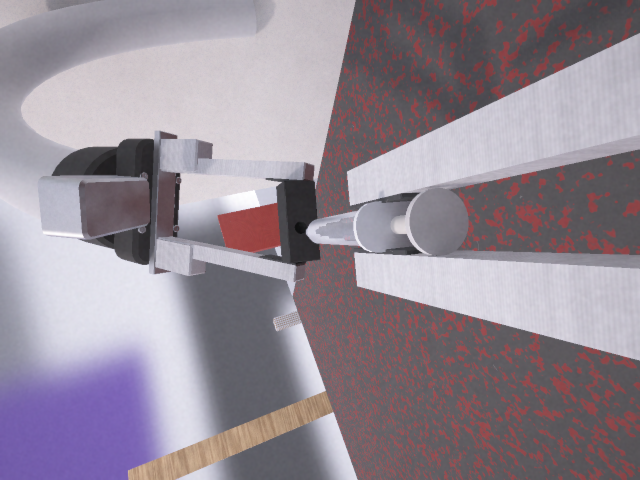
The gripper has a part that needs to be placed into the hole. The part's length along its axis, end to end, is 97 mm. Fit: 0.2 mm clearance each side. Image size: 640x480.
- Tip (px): [310, 232]
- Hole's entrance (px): [300, 227]
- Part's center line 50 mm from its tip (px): [348, 229]
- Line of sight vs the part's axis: 14°
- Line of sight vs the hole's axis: 16°
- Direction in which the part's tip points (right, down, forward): [-0.26, 0.00, 0.96]
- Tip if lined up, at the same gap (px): [307, 226]
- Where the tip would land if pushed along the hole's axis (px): [303, 232]

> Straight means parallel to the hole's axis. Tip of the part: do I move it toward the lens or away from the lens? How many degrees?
Toward the lens, 3°

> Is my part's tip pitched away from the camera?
Yes.

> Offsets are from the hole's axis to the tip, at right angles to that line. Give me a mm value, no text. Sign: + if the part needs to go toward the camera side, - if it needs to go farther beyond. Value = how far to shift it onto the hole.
1.1

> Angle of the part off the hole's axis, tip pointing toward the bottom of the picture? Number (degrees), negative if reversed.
0

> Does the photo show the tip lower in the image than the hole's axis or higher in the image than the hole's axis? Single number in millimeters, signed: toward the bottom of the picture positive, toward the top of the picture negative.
2.6

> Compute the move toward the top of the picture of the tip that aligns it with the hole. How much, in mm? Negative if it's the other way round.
2.6
